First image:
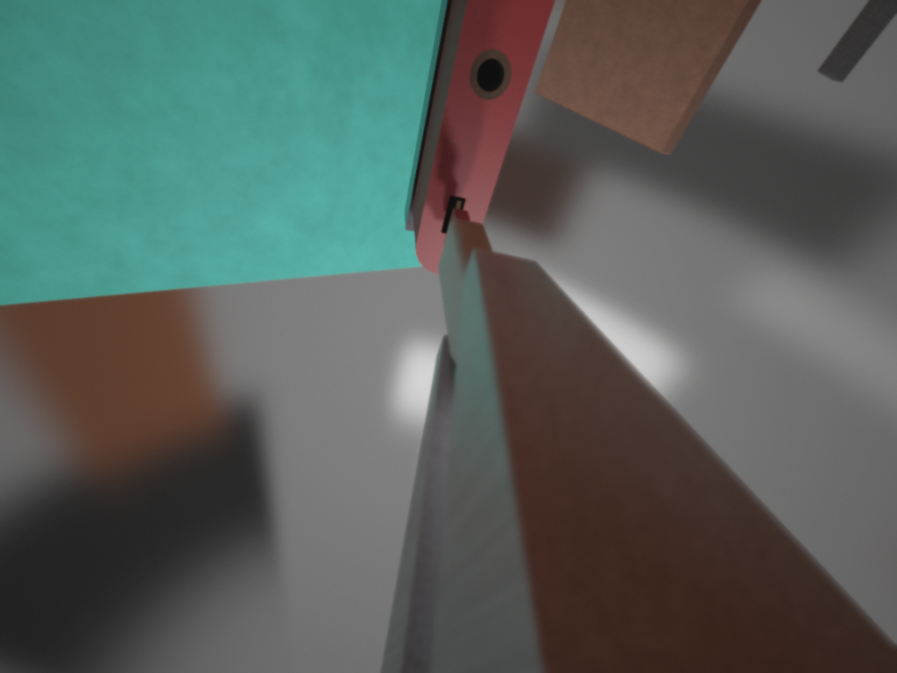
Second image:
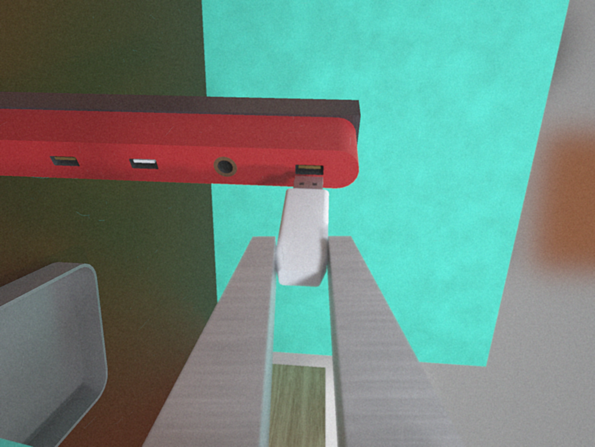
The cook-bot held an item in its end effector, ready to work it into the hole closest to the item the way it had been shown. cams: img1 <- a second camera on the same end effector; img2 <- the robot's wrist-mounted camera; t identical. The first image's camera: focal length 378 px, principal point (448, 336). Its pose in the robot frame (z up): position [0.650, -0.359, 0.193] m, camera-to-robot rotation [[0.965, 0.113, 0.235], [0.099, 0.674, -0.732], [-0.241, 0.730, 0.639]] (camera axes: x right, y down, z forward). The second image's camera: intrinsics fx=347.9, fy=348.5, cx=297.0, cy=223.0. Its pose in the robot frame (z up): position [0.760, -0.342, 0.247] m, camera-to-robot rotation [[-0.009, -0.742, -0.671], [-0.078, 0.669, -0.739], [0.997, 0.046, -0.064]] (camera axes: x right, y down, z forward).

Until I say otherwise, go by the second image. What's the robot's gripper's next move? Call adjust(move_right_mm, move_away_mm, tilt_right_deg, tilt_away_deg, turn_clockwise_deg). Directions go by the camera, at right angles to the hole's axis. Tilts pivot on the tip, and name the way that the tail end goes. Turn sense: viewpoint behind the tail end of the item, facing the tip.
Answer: adjust(-0.2, -0.1, 0, 0, 0)
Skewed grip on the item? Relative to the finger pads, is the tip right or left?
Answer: Right
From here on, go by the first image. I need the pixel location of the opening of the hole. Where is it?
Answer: (453, 216)
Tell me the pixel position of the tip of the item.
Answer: (455, 228)
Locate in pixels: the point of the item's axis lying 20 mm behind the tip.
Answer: (463, 263)
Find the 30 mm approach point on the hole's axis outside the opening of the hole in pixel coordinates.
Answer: (465, 267)
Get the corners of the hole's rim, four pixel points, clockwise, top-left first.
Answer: (450, 195), (466, 198), (455, 235), (440, 232)
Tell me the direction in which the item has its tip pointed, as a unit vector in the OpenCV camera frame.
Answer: [-0.10, -0.67, 0.73]
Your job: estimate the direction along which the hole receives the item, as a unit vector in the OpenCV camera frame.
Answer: [-0.10, -0.67, 0.73]
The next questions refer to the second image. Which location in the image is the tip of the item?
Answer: (308, 180)
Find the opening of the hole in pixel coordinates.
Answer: (309, 169)
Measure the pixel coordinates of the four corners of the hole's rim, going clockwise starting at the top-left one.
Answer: (295, 164), (324, 165), (323, 175), (295, 174)
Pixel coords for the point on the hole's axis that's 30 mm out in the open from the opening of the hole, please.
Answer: (305, 214)
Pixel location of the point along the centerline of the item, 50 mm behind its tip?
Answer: (300, 271)
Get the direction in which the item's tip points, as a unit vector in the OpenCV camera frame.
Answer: [0.08, -0.67, 0.74]
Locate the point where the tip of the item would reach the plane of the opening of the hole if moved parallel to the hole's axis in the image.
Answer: (309, 170)
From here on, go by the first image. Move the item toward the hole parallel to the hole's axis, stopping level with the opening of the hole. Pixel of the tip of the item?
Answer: (452, 216)
